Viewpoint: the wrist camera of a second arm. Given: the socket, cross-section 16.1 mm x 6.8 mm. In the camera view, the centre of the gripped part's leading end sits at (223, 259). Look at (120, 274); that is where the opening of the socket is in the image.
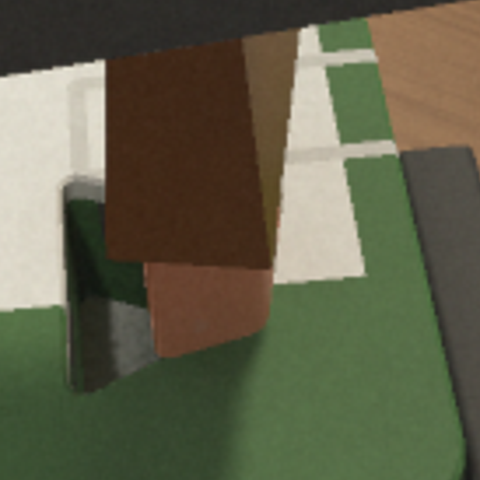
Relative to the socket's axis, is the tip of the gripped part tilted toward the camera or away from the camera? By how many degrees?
0°
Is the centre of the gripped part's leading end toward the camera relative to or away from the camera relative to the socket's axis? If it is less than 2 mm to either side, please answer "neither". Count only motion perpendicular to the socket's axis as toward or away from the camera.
neither
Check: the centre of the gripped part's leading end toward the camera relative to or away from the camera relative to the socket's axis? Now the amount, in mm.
away, 0.2 mm
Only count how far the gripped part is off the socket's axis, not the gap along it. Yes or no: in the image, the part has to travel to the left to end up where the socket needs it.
Yes
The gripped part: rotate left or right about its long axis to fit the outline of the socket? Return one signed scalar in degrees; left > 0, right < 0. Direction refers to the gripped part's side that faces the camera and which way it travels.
-12
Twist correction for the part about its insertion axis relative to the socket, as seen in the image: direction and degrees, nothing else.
counterclockwise 12°
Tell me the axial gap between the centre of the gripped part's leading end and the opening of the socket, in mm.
0.1 mm
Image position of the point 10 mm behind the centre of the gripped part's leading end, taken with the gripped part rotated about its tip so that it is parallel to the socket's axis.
(213, 140)
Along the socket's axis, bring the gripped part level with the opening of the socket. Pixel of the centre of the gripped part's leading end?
(224, 260)
